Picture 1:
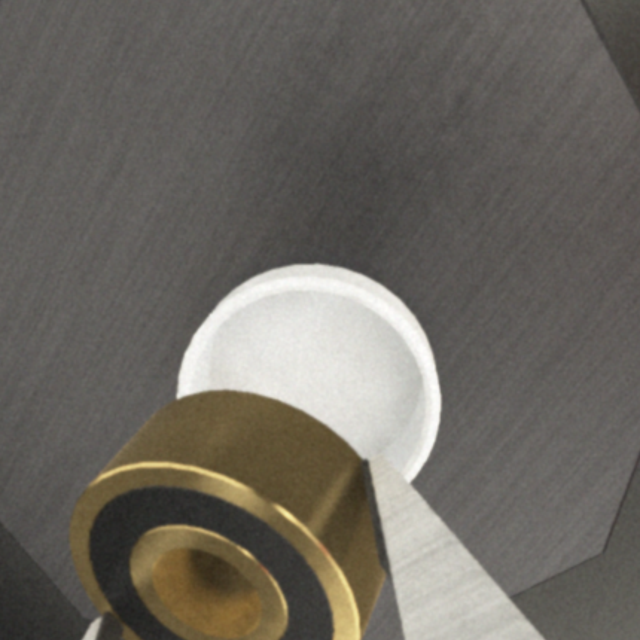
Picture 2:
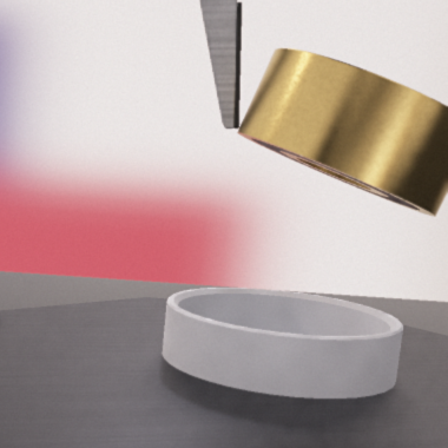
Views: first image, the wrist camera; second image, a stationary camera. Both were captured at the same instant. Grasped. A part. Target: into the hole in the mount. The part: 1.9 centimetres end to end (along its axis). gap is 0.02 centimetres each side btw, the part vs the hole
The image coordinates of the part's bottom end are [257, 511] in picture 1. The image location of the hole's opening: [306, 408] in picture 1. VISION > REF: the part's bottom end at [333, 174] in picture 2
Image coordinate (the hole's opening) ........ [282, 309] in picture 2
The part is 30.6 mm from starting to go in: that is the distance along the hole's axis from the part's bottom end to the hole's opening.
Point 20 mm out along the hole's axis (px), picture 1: [295, 449]
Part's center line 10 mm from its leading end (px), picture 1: [232, 551]
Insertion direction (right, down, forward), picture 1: [0.11, -0.36, 0.92]
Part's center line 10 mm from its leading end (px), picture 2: [354, 131]
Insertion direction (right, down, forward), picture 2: [-0.07, 0.98, 0.18]
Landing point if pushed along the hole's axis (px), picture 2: [317, 310]
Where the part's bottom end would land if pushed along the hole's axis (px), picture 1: [279, 438]
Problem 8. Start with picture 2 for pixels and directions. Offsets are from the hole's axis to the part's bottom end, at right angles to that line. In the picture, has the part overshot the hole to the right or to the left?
It has overshot to the right.
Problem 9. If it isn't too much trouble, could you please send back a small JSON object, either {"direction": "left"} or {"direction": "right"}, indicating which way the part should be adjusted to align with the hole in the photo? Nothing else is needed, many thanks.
{"direction": "left"}
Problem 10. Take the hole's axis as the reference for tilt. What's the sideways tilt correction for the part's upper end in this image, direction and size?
Left, 19°
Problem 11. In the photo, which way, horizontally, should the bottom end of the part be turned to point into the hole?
Right
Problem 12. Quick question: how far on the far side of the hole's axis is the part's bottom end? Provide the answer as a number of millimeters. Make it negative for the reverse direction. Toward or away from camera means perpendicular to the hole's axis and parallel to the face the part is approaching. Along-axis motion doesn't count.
3.5
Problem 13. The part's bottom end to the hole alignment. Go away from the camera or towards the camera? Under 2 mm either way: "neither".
Towards
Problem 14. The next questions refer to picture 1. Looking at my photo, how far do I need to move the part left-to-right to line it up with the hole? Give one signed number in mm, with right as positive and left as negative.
+3.5 mm
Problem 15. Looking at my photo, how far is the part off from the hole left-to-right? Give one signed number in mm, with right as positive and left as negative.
-3.5 mm
